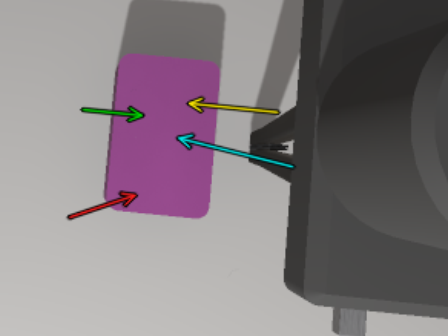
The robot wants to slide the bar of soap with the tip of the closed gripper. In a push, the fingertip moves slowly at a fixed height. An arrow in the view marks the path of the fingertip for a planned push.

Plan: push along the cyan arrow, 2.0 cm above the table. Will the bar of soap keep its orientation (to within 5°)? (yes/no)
yes
